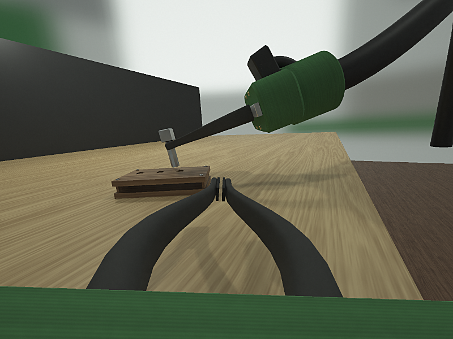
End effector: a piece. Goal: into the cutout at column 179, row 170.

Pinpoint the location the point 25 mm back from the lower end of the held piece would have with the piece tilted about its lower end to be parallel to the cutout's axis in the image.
(173, 149)
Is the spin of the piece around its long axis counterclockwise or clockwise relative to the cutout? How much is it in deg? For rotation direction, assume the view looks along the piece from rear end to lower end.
Unclear from this view: somewhere between 36° clockwise and 21° counterclockwise. I'd look again from closer, or from another side.
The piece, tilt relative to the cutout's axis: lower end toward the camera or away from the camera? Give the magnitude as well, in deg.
Can't tell exactly from this view: somewhere between 22° toward and 6° away. A closer look or another angle would help.
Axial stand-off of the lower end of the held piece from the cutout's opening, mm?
3.9 mm
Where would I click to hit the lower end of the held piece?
(175, 166)
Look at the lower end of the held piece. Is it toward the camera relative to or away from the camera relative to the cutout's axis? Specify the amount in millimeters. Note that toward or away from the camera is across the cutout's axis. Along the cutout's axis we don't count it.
Hard to tell from this view: probably between 4.0 mm toward and 23.0 mm away. A closer look or another angle would help.
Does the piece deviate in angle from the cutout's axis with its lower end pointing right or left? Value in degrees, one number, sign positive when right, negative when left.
8
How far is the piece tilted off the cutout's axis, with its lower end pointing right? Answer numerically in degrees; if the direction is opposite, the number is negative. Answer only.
8
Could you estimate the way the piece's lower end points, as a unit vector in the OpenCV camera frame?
[0.21, 0.96, 0.21]
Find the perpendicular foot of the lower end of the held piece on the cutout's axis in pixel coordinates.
(179, 168)
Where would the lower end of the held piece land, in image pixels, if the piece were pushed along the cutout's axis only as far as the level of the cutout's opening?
(176, 169)
